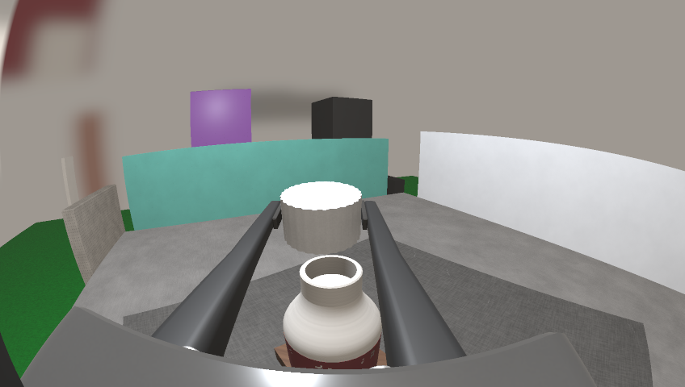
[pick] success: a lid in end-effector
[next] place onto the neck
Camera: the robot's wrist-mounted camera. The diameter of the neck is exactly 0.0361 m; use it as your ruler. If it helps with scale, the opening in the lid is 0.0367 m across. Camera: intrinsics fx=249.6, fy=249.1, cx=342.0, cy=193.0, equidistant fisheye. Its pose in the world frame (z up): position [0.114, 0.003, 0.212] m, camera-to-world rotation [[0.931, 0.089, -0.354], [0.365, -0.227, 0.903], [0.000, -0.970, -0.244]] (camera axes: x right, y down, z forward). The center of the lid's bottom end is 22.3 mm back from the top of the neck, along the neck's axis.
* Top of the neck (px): (331, 269)
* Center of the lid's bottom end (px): (322, 233)
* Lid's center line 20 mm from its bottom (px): (321, 198)
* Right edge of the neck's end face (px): (361, 268)
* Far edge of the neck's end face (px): (330, 255)
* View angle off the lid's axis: 61°
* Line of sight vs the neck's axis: 58°
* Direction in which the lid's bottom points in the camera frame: [0.00, 0.94, 0.34]
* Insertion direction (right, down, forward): [0.00, 0.97, 0.24]
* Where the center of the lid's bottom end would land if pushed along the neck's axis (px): (323, 268)
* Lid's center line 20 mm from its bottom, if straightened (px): (321, 197)
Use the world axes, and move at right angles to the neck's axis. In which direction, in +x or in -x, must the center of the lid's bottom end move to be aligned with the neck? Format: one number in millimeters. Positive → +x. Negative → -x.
4.2
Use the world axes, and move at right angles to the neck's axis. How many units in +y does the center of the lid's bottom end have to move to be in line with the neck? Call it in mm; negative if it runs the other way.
1.2
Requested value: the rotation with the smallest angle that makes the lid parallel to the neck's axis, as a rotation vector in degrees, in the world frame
[-5, -2, 0]
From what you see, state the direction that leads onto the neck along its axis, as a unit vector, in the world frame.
[0.00, 0.00, -1.00]
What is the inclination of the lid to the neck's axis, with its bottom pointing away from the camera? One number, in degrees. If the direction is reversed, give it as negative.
6
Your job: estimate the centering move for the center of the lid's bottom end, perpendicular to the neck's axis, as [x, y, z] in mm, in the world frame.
[4.2, 1.2, 0.0]
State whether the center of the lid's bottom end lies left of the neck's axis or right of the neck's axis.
Left
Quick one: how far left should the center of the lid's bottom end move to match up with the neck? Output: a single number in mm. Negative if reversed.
-4.3
